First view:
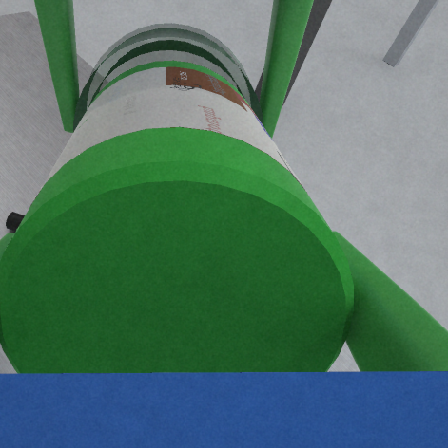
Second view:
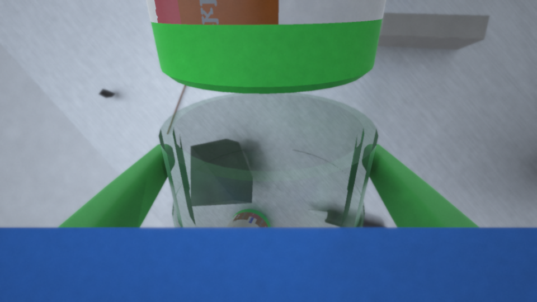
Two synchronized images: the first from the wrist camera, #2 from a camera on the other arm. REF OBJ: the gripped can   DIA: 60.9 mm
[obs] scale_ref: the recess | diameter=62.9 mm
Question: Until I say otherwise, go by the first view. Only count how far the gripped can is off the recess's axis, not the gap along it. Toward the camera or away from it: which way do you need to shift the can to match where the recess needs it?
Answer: Away
